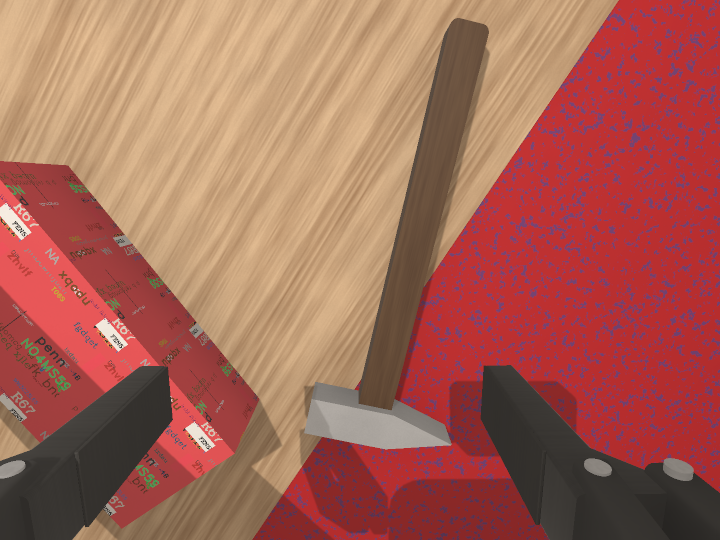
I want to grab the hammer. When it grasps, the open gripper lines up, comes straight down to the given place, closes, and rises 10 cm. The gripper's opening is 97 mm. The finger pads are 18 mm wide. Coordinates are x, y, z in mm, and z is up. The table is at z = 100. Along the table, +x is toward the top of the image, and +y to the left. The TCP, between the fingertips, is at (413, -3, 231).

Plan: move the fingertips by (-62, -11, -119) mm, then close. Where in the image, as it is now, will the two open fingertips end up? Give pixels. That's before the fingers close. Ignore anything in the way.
(280, 394) and (439, 393)

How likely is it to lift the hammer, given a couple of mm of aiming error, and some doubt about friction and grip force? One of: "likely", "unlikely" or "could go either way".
likely

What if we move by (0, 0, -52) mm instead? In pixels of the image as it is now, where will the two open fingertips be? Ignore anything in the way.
(222, 335) and (447, 334)

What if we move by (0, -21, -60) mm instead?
(275, 330) and (492, 329)

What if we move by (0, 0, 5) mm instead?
(163, 401) and (486, 400)

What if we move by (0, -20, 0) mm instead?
(236, 393) and (546, 392)

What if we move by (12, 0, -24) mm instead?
(194, 330) and (464, 330)

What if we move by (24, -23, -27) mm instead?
(259, 296) and (527, 296)

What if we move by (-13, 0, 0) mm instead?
(174, 430) and (479, 429)

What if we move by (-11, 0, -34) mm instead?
(209, 377) and (456, 377)
